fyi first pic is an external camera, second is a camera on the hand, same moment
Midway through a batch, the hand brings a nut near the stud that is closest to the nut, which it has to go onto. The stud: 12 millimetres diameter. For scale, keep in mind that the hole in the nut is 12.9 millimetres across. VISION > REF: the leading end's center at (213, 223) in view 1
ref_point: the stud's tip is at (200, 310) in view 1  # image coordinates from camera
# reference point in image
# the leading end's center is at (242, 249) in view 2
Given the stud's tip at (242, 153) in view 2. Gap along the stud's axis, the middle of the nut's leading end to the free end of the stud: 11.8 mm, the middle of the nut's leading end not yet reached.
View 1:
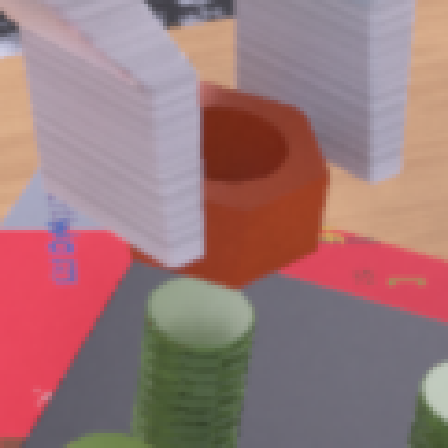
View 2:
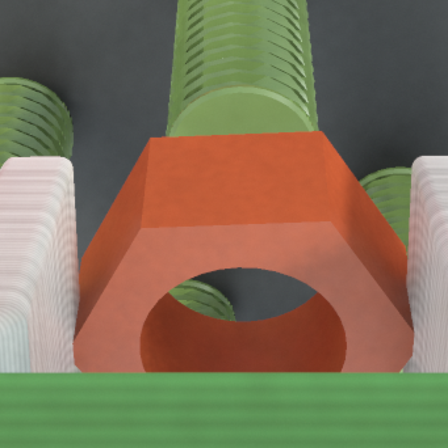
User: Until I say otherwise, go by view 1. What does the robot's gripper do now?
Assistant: It's lined up and straight, so slide it straight on.
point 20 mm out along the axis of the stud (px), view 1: (220, 159)
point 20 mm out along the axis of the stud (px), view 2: (242, 326)
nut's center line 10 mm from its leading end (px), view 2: (242, 347)
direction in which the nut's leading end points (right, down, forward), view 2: [0.01, -0.53, 0.85]
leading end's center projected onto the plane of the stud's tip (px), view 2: (242, 155)
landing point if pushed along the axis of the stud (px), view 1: (201, 310)
